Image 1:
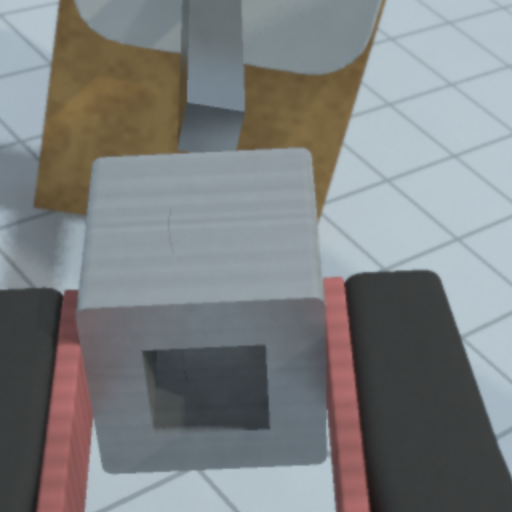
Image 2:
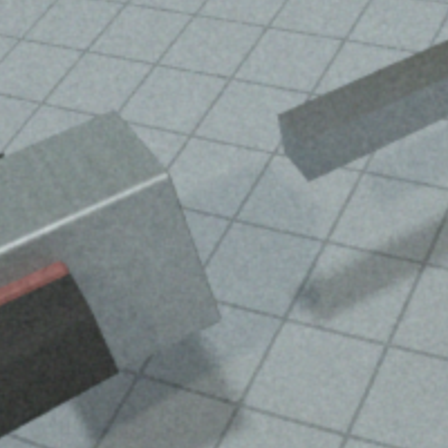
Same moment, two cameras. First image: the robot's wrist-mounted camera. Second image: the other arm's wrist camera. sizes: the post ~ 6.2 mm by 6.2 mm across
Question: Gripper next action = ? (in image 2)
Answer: Turn the held workpiece 14 degrees clockwise, as seen from its rear end. Then slide it straight on.
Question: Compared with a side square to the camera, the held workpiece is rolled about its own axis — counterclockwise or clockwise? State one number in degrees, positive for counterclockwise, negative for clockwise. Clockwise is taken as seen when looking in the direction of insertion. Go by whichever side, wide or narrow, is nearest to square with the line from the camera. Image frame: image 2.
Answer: -30
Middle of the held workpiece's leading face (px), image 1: (208,236)
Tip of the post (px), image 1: (210,131)
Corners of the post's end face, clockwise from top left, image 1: (187,102), (245,111), (233,158), (177,150)
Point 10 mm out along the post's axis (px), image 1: (210,188)
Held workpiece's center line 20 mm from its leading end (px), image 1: (207,382)
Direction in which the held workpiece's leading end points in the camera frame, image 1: [-0.02, -0.67, 0.74]
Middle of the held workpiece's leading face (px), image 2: (166,212)
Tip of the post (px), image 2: (292,148)
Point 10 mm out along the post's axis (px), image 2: (216,183)
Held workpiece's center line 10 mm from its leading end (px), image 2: (87,248)
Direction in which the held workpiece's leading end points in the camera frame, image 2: [0.83, -0.39, 0.39]
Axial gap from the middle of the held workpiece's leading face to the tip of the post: 16.5 mm
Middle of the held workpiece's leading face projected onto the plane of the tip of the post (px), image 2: (293,154)
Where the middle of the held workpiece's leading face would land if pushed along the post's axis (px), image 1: (208,138)
